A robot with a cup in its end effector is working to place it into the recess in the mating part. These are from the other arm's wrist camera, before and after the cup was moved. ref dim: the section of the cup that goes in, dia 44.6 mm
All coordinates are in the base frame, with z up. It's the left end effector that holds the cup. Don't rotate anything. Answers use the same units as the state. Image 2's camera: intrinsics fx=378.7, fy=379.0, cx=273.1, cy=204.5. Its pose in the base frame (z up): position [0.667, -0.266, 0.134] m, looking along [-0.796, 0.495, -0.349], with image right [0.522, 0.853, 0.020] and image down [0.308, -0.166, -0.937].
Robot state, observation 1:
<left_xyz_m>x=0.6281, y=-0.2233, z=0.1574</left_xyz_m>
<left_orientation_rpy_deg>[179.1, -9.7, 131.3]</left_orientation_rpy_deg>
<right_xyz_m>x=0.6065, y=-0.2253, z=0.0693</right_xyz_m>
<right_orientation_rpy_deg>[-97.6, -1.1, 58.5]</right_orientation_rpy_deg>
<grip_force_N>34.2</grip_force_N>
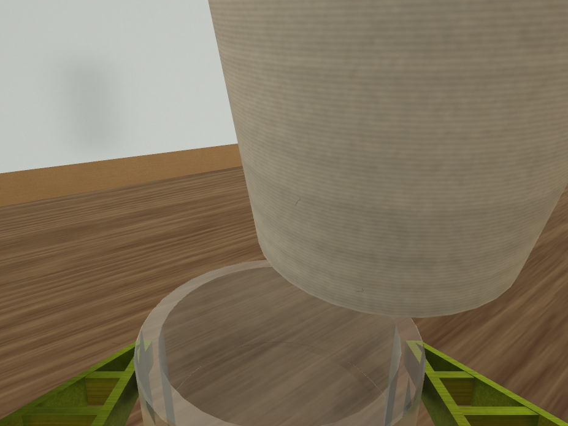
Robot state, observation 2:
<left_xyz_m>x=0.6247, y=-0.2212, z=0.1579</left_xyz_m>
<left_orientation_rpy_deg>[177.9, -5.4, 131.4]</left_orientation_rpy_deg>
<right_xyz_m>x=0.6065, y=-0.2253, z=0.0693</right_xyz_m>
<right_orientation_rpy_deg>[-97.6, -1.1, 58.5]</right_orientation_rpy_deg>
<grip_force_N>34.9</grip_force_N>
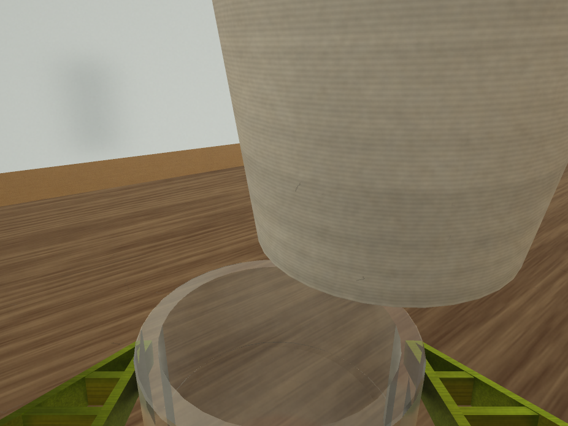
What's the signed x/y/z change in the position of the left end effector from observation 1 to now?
x=-0.0034, y=0.0021, z=0.0005
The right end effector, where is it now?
x=0.6065, y=-0.2253, z=0.0693
